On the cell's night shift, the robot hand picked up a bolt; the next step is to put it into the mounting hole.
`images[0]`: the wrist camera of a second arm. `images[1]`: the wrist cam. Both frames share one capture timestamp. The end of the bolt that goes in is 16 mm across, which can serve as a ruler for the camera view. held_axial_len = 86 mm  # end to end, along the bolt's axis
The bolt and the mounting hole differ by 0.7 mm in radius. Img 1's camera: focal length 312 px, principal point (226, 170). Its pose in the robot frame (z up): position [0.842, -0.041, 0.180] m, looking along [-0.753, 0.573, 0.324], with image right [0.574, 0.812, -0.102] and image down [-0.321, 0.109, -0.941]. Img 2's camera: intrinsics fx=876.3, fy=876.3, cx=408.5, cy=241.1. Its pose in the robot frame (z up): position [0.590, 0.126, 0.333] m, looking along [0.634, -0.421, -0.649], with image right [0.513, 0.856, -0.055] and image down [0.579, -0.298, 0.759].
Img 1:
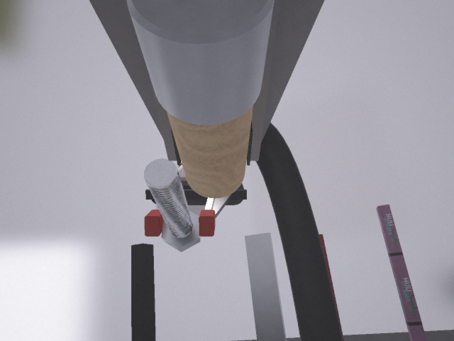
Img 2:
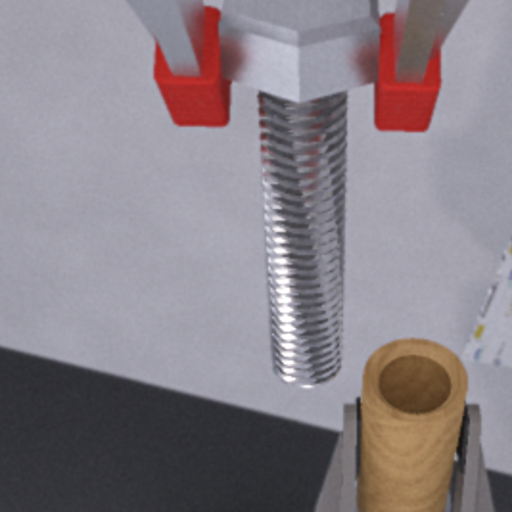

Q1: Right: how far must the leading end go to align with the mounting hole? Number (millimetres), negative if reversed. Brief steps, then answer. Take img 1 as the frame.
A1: Leading end at (160, 172), mounting hole at (215, 170)
Gap along the axis ≈ 10.9 mm
Pushed straight in, it lands at (155, 161)
Its miss has a component of 55.1 px left
Scale that way ≈ 2.39 px/mm
Offset = 55.1 / 2.39 = 23.1 mm
Answer: 23.1

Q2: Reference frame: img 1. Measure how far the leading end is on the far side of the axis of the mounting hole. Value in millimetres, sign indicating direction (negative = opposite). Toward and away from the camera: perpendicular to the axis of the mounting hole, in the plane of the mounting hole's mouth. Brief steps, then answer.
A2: Leading end at (160, 172), mounting hole at (215, 170)
Gap along the axis ≈ 10.9 mm
Pushed straight in, it lands at (155, 161)
Its miss has a component of 23.8 px farther from the camera
Scale that way ≈ 2.11 px/mm
Offset = 23.8 / 2.11 = 11.3 mm
Answer: 11.3

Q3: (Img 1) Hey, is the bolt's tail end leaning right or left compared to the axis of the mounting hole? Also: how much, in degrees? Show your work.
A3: Leading end at (160, 172)
50 mm back along its center line: (175, 213)
If it were straight, that would be at (176, 207)
The difference has a component of 1.8 px left
At about 1.7 px/mm, that's 1.8 / 1.7 = 1.1 mm
Its tail end leans asin(1.1 / 50) = 1° that way, so its leading end points right
Answer: 1° left

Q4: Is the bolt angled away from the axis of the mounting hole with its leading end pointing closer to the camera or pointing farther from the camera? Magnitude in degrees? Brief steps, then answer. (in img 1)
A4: Leading end at (160, 172)
50 mm back along its center line: (175, 213)
If it were straight, that would be at (176, 207)
The difference has a component of 4.8 px closer to the camera
At about 1.58 px/mm, that's 4.8 / 1.58 = 3.0 mm
Its tail end leans asin(3.0 / 50) = 3° that way, so its leading end points farther from the camera
Answer: 3° farther
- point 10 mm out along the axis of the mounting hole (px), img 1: (215, 179)
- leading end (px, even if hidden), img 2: (307, 362)
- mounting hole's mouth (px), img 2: (415, 378)
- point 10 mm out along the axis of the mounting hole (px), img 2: (418, 351)
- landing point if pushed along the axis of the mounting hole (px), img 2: (307, 392)

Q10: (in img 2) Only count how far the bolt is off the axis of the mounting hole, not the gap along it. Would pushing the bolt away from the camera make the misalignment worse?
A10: No

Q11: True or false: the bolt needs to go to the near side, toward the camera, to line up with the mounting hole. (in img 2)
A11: False

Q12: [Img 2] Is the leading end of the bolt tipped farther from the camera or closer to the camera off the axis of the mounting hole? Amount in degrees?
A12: 4° closer

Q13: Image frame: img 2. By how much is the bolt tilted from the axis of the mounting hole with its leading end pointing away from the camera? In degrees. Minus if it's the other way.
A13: -4
